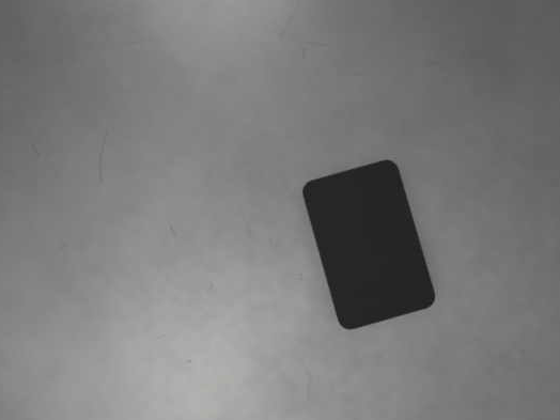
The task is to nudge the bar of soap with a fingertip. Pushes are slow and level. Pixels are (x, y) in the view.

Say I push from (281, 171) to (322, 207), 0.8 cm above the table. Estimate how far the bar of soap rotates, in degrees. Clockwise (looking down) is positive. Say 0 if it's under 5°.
0
